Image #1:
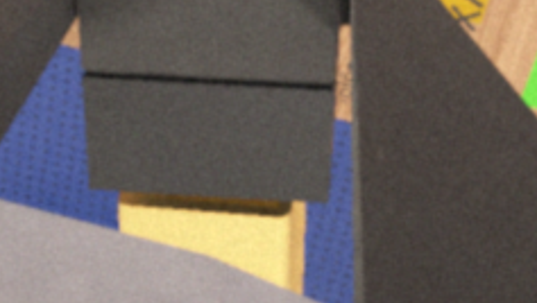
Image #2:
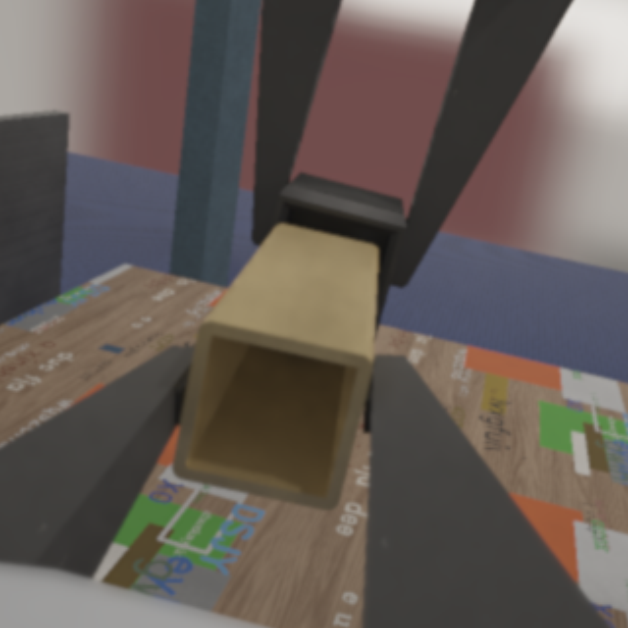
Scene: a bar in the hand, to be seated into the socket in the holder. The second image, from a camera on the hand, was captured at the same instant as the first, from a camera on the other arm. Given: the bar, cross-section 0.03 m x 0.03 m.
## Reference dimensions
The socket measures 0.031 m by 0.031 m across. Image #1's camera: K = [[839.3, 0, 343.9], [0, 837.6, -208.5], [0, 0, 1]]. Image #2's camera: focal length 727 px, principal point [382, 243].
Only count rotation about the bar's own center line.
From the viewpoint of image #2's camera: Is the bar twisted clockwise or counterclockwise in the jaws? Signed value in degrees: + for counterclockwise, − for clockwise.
-11

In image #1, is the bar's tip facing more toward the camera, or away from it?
Toward

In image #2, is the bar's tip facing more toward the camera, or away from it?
Away

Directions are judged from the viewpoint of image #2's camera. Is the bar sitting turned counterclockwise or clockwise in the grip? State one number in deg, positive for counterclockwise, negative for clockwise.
-11

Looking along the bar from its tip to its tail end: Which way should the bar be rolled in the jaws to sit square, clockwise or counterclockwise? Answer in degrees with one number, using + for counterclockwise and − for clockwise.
-11
